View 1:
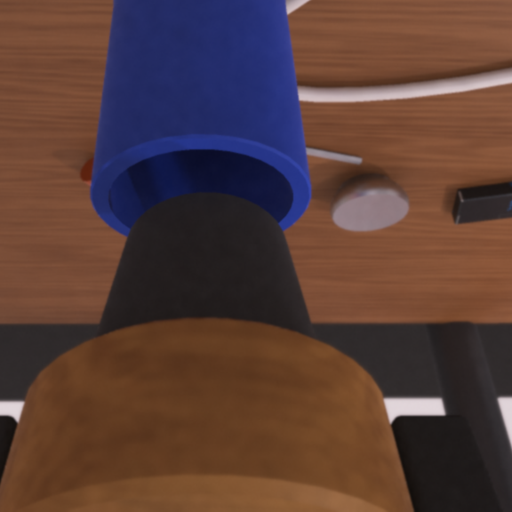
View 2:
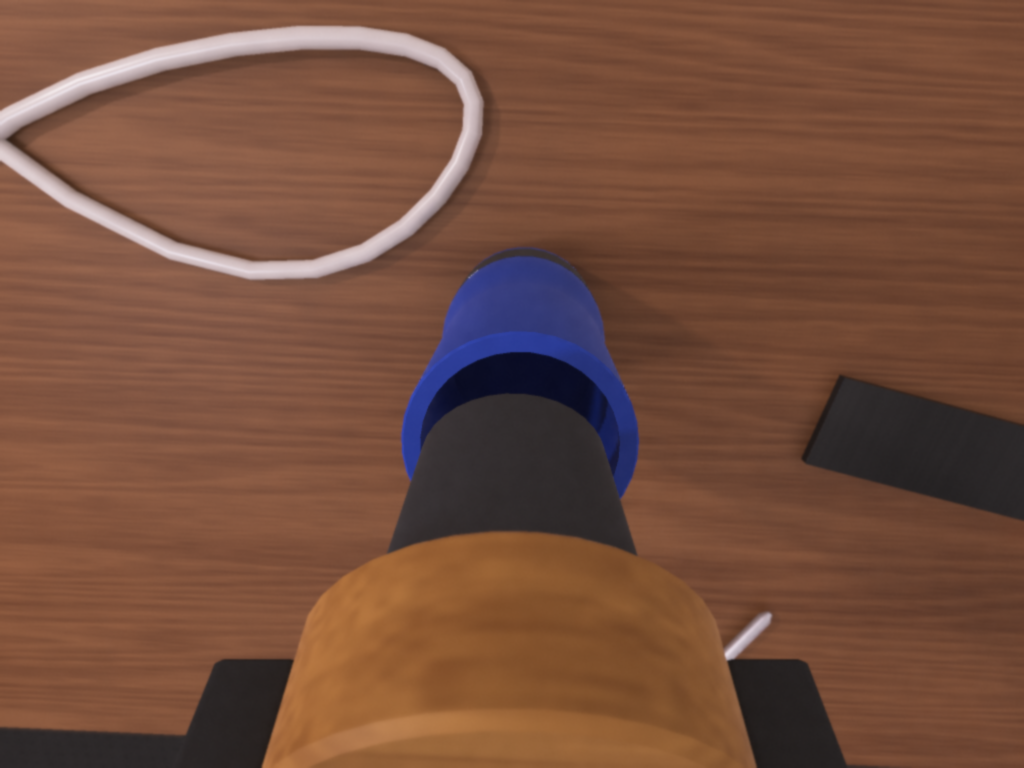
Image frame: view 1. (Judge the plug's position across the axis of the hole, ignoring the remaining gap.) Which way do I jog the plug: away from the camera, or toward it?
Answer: toward

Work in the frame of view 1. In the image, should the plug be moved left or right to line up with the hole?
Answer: Left

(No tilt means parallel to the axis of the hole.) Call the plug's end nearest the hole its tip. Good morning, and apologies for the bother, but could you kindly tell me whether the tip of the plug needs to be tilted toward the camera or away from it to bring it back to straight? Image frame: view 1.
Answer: Toward
